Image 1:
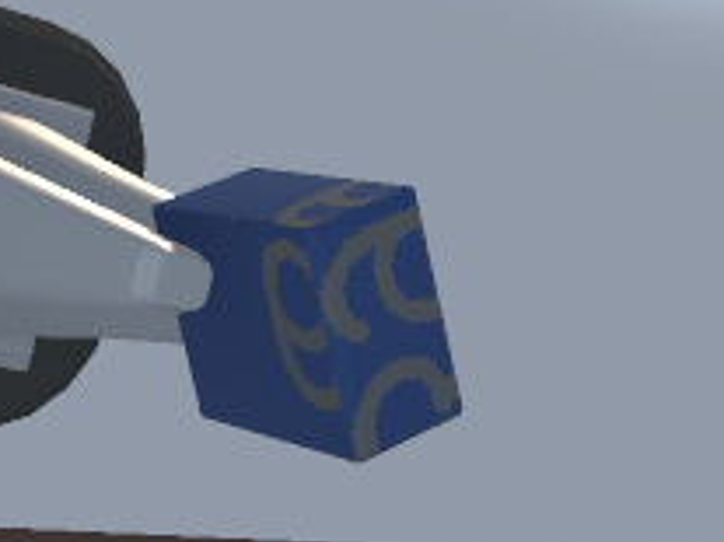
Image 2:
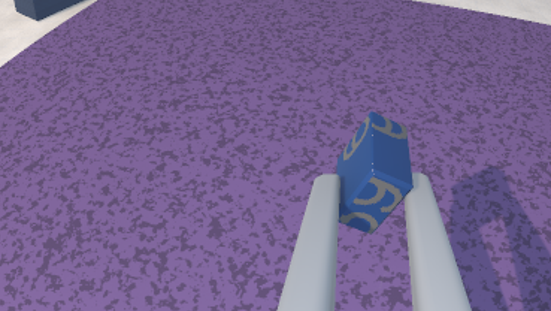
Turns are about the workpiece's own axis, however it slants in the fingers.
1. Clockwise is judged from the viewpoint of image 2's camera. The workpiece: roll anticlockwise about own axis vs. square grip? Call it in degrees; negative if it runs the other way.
-31
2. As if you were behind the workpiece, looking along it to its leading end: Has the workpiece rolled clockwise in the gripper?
yes
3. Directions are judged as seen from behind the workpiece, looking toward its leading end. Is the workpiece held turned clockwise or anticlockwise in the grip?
clockwise
